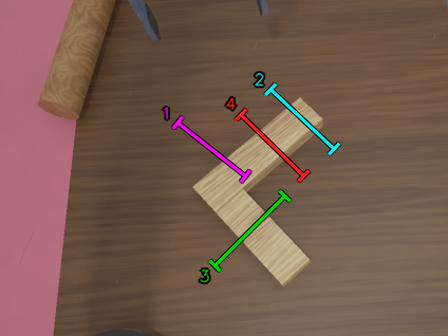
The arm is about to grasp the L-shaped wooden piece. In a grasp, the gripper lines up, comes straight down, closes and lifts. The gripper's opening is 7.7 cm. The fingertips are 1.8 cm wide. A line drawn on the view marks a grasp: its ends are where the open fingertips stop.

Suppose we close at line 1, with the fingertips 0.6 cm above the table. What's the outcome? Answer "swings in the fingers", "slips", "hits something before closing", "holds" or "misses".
hits something before closing
